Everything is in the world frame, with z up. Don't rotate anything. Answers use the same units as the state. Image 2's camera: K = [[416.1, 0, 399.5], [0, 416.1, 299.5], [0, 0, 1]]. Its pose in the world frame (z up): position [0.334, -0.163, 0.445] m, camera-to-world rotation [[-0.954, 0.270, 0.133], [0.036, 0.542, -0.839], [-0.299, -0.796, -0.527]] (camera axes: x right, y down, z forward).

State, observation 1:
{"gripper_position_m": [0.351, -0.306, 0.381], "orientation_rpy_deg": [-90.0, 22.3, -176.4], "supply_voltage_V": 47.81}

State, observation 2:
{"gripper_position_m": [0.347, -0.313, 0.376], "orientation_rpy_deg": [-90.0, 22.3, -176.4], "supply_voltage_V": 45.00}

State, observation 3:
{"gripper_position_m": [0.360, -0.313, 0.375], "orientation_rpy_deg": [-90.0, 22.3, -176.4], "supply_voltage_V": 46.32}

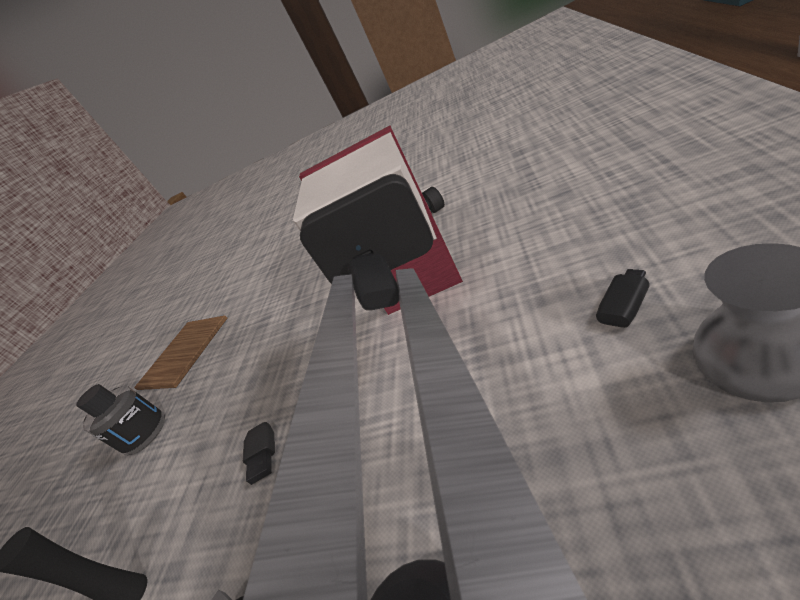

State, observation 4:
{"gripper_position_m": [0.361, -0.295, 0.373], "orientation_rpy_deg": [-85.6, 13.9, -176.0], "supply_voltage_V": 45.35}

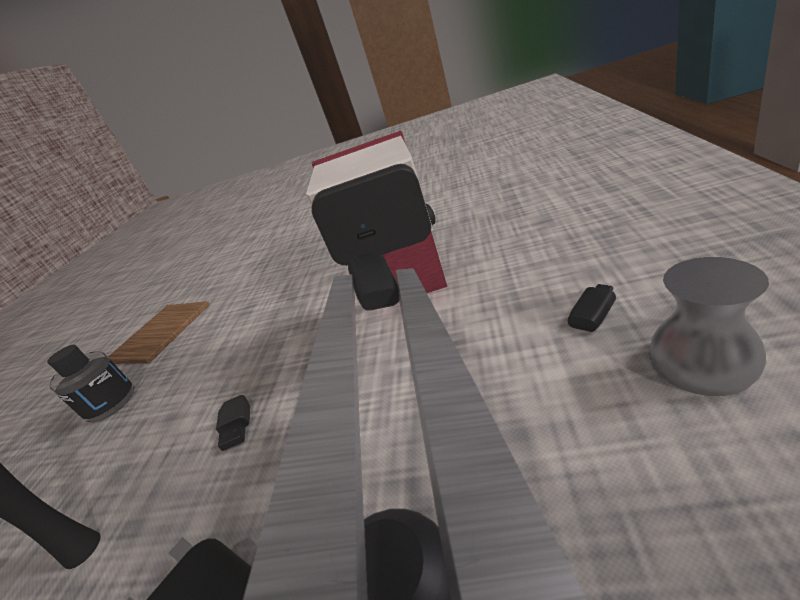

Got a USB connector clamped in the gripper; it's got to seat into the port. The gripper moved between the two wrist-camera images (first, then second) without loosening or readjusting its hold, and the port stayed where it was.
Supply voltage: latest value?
45.35 V

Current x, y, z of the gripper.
[0.361, -0.295, 0.373]
